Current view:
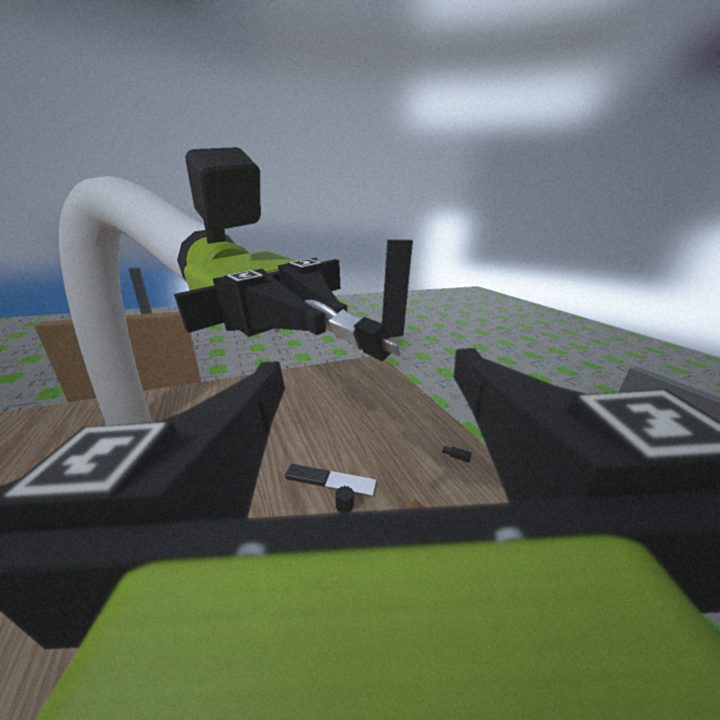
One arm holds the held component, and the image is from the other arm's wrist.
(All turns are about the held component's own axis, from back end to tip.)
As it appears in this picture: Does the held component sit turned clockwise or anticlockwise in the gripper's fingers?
Anticlockwise
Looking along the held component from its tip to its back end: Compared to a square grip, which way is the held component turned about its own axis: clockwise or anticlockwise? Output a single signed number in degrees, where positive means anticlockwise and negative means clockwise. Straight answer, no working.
19
